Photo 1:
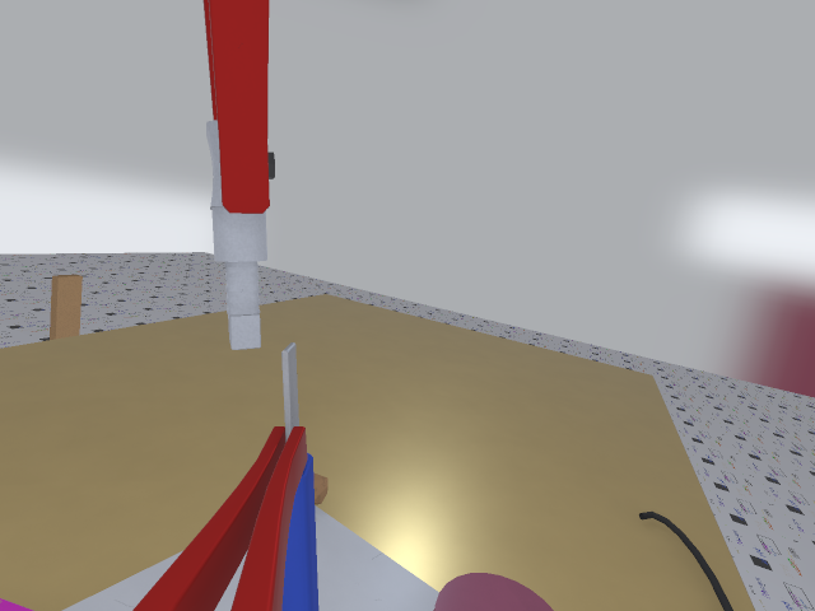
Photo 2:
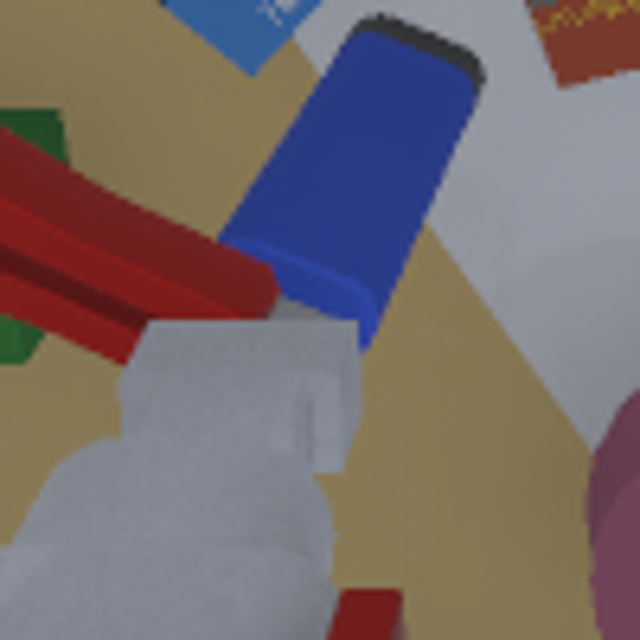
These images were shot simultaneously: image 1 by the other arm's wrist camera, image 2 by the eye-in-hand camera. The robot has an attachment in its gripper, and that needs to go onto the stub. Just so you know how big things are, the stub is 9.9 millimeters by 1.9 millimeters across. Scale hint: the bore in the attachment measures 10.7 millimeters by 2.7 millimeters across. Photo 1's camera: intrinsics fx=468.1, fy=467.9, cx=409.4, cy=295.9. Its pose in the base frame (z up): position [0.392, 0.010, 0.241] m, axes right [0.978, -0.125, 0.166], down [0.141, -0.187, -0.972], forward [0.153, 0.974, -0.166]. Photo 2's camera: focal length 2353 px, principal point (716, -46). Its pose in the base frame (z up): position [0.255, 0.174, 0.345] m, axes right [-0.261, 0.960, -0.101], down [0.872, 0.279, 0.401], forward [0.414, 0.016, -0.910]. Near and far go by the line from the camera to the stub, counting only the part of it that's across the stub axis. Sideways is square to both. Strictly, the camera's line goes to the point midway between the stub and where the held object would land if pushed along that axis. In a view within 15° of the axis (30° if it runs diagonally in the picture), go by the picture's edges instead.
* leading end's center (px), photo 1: (244, 343)
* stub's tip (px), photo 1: (288, 346)
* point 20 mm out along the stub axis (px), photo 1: (285, 280)
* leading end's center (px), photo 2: (257, 365)
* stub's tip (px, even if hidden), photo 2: (179, 501)
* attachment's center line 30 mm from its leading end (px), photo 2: (169, 570)
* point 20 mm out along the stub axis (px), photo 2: (106, 638)
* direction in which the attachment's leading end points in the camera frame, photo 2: [0.00, -0.28, 0.96]
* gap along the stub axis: 0.5 mm
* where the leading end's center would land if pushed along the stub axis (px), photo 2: (258, 362)
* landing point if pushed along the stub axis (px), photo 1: (244, 345)
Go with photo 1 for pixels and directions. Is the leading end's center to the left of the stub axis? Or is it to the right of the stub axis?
left
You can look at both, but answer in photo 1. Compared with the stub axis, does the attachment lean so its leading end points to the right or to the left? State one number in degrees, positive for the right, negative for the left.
-1
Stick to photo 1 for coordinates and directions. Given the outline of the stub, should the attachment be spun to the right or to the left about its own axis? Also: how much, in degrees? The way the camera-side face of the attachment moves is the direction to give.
left, 23°
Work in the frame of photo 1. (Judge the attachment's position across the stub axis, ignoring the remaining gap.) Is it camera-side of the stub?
No.
